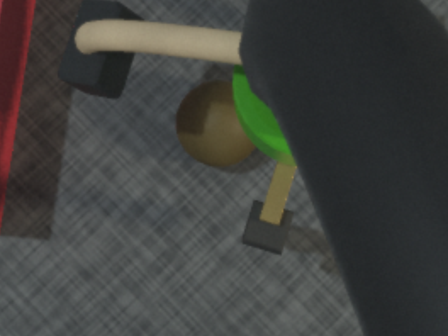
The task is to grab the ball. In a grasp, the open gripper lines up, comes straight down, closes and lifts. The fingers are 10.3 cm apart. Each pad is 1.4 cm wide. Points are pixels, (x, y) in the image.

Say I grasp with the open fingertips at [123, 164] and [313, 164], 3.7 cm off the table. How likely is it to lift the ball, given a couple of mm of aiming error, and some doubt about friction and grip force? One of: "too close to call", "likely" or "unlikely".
unlikely
